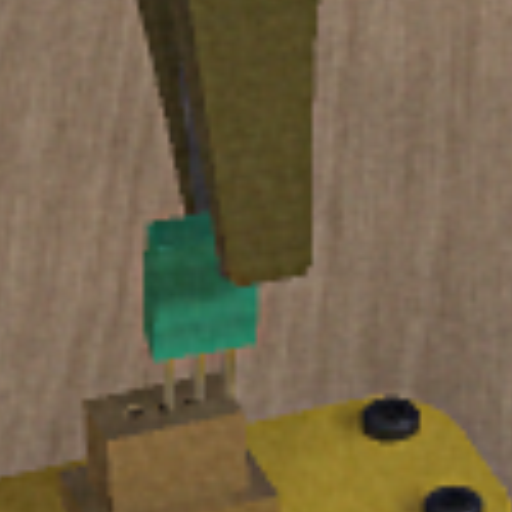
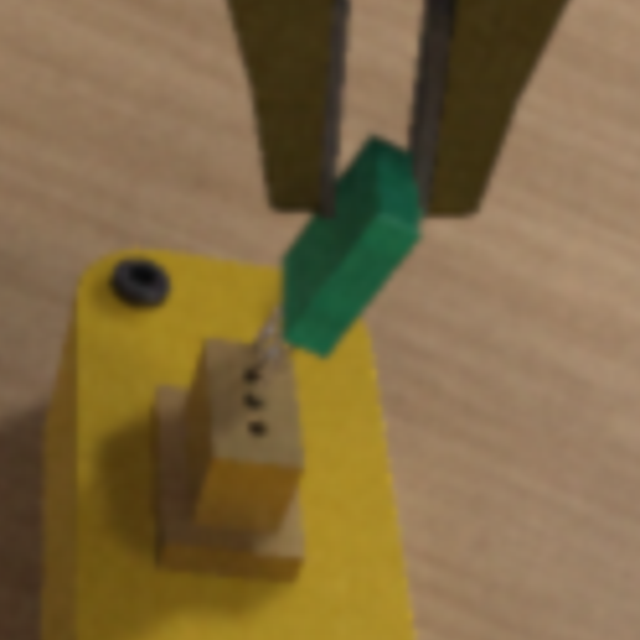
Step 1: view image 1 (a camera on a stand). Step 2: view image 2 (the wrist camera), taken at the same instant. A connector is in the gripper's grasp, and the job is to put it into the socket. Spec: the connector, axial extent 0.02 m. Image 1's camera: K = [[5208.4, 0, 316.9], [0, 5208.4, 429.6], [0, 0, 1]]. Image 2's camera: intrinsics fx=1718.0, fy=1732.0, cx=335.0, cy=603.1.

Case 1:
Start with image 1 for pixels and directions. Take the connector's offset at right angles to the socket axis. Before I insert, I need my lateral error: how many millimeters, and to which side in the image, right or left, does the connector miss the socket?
2.9 mm, right
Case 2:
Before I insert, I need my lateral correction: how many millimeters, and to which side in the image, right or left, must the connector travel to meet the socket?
2.9 mm, left
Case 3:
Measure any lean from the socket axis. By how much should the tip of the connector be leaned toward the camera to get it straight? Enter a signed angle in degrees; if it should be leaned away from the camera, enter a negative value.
14°
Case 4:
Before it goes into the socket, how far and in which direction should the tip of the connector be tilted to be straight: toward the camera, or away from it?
14° toward the camera
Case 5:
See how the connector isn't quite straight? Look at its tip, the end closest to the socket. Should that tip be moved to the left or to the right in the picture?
Right
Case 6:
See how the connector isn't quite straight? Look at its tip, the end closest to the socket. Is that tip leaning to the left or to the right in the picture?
Left
